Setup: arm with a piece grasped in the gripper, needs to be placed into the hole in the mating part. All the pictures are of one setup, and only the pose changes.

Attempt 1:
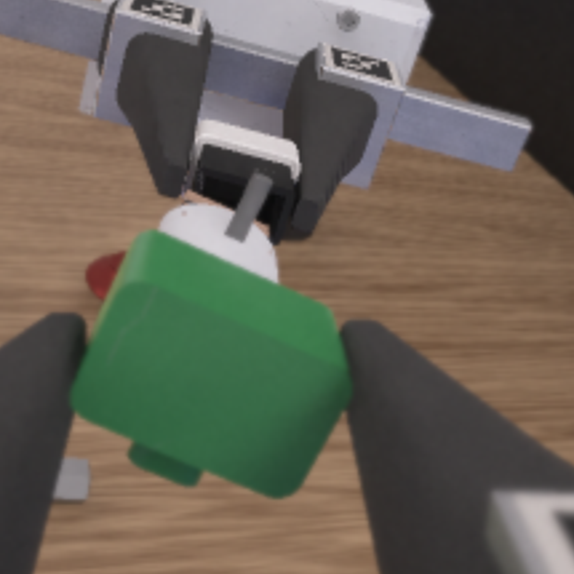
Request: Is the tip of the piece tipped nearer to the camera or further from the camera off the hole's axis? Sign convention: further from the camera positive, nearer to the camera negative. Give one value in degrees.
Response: 4

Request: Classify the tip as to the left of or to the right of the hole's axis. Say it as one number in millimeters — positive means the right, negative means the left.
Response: -3.1

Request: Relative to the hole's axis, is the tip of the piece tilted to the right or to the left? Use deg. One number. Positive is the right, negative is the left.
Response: 0

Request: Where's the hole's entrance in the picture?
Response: (240, 207)

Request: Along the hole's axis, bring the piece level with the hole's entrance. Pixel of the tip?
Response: (220, 189)

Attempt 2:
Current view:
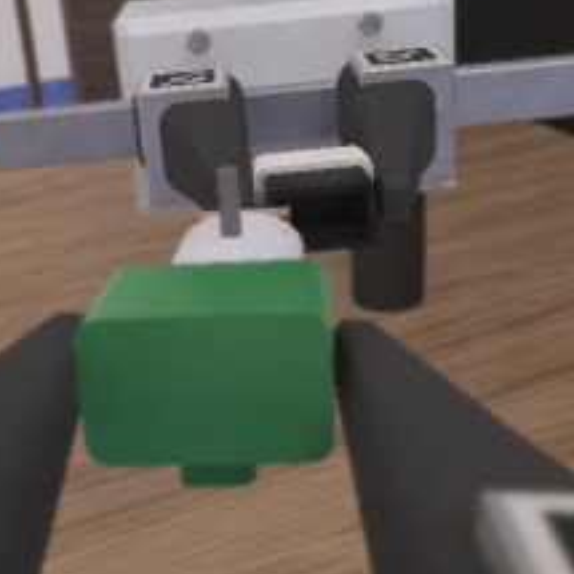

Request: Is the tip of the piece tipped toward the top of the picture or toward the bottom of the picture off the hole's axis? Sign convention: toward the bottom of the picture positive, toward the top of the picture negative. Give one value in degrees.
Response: -2

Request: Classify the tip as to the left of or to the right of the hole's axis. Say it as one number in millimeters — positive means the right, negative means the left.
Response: -10.5

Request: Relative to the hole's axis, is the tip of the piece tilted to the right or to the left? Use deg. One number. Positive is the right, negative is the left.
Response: 5

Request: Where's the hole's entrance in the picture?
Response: (322, 219)

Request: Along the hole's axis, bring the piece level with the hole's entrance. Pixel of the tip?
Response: (247, 224)

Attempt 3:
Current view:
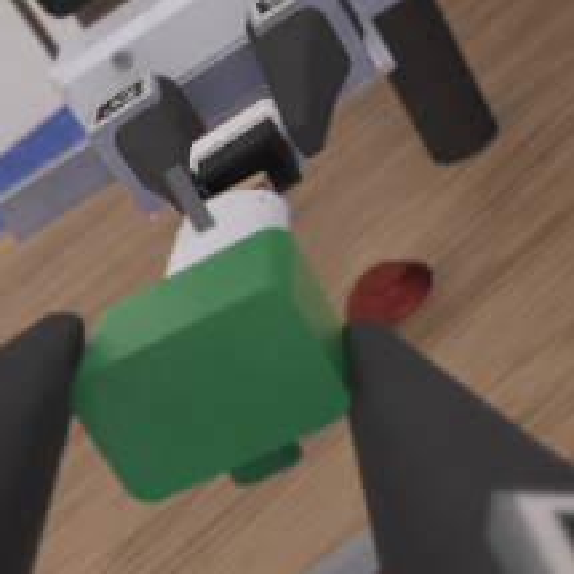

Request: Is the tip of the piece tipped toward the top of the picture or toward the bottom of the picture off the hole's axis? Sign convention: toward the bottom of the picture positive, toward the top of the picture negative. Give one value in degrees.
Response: -2

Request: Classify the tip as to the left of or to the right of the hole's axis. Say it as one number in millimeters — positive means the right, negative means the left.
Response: -2.4

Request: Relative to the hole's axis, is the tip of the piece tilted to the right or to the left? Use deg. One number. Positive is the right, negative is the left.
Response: 3

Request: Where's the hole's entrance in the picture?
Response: (248, 181)

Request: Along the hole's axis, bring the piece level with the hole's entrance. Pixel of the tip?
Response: (234, 161)

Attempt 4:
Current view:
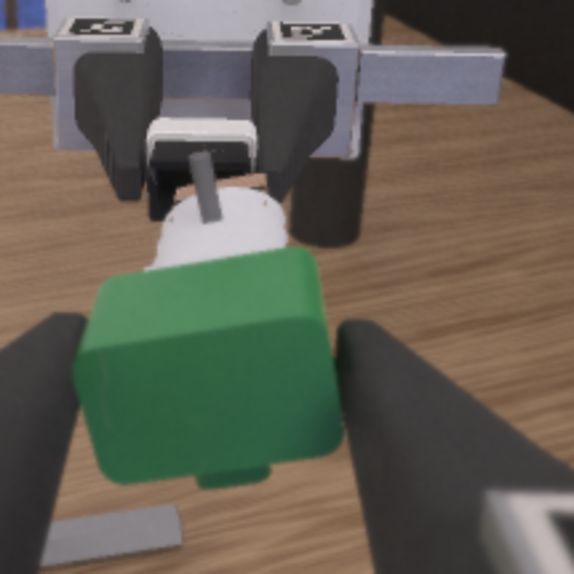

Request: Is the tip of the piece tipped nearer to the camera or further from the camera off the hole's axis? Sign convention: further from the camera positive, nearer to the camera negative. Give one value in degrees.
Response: -3

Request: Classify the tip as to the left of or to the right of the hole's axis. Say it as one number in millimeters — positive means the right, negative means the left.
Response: 3.7

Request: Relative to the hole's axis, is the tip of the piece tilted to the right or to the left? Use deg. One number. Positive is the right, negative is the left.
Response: 1

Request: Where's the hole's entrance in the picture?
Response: (199, 192)

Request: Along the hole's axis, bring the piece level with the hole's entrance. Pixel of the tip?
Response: (225, 173)

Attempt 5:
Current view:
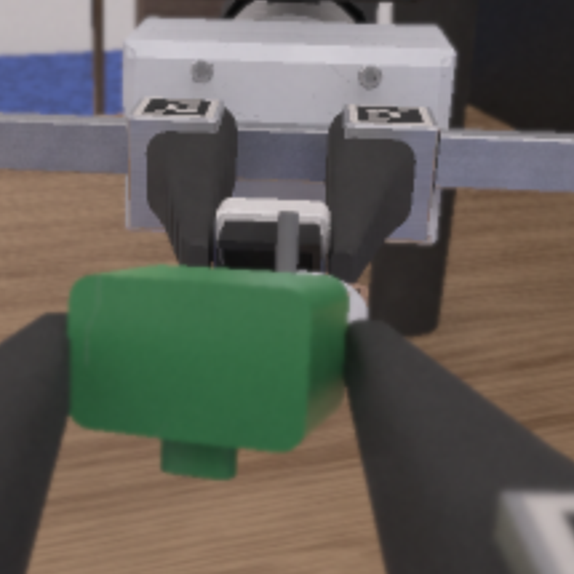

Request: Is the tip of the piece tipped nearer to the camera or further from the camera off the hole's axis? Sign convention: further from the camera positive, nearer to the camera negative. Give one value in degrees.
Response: 11

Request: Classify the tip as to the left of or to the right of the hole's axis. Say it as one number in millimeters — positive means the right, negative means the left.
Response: 8.7

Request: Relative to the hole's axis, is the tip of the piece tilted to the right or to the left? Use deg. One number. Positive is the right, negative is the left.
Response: 14

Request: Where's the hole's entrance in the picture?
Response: (267, 273)

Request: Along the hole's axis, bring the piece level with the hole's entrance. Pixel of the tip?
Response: (327, 290)

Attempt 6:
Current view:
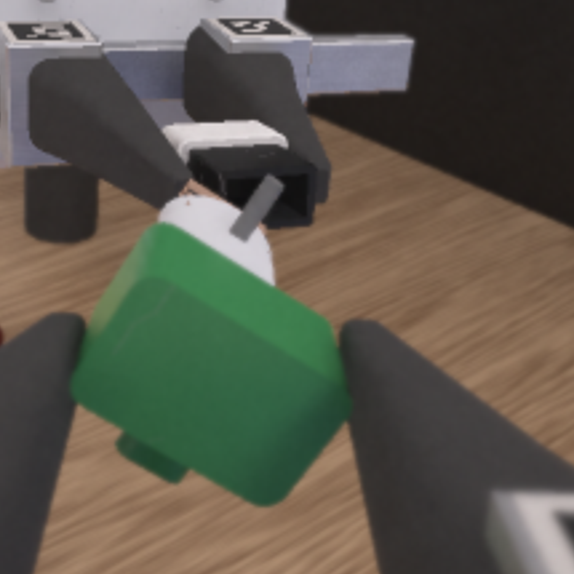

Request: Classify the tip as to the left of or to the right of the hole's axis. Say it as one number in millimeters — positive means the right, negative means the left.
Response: -9.0

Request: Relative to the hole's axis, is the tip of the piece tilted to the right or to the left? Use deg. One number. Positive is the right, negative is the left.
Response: 20

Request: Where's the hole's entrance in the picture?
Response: (267, 199)

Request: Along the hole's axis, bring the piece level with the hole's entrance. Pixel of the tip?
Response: (208, 208)

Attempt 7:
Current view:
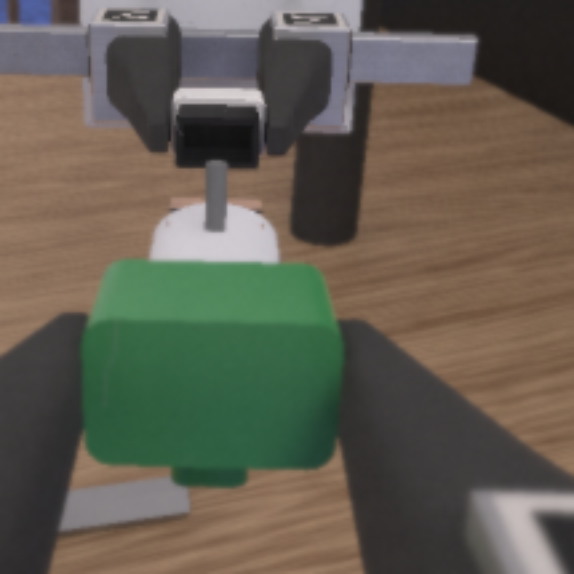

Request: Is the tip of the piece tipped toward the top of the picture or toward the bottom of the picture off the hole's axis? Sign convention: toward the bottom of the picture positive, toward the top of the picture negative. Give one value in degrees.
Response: 0

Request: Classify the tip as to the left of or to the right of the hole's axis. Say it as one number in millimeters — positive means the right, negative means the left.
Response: 0.0

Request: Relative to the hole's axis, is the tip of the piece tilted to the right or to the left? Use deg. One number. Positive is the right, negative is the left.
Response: 0

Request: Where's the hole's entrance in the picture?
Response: (217, 143)

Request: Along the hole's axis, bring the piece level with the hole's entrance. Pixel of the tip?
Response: (217, 143)

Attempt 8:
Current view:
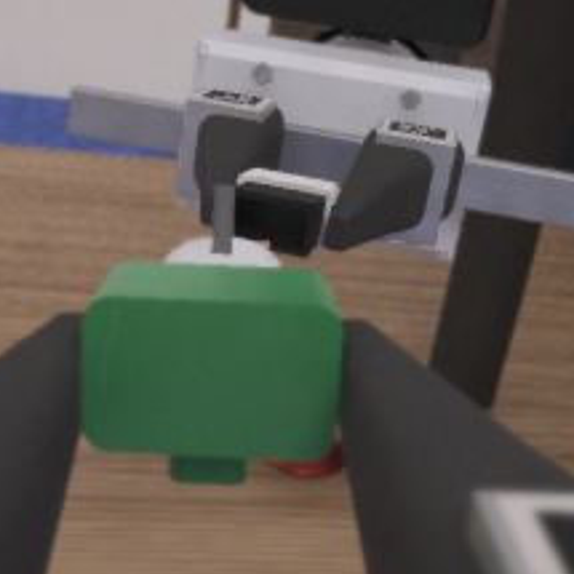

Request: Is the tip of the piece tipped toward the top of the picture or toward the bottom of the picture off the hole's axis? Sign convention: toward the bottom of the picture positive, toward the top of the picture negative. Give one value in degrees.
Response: -1

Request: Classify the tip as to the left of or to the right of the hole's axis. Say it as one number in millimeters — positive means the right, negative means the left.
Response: -1.5

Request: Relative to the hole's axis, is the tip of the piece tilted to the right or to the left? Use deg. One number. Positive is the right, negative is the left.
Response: -10

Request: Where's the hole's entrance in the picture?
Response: (268, 223)

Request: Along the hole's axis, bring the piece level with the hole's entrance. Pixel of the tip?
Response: (260, 229)
